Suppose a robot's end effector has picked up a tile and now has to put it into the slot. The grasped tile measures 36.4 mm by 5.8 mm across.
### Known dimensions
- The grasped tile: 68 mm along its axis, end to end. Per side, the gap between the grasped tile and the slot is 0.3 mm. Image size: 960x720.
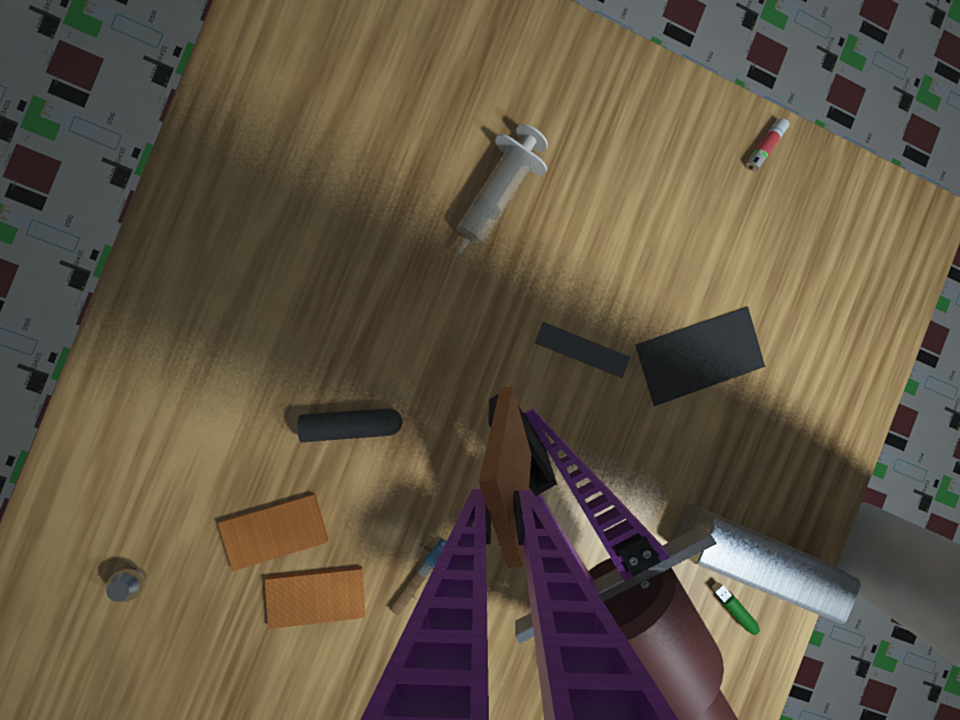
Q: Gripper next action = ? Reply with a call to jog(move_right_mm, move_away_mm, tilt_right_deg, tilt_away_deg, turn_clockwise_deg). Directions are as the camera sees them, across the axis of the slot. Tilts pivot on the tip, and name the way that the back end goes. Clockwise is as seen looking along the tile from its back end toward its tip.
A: jog(0.7, 17.8, 9, -11, -18)

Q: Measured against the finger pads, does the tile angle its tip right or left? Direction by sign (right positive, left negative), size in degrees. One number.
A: 8

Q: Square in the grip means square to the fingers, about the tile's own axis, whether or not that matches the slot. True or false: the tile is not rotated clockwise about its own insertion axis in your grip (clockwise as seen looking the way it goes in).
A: True

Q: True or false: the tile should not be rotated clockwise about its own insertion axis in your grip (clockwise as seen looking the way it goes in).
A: False

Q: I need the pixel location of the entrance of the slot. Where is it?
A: [523, 454]

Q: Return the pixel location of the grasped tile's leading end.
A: [516, 422]

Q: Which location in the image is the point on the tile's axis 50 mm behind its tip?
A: [506, 490]

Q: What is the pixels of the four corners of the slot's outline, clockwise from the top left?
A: [496, 426], [508, 419], [548, 482], [537, 488]

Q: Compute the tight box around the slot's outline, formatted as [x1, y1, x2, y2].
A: [496, 419, 548, 488]

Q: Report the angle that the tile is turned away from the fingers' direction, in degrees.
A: 10°

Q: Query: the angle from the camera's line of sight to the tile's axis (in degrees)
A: 30°

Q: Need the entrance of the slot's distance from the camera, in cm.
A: 22.8 cm

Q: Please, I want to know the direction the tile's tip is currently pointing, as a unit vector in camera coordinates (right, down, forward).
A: [0.14, -0.38, 0.92]

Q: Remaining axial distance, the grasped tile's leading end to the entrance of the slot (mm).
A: 4.5 mm

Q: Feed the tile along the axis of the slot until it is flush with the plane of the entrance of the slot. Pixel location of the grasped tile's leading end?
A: [515, 419]
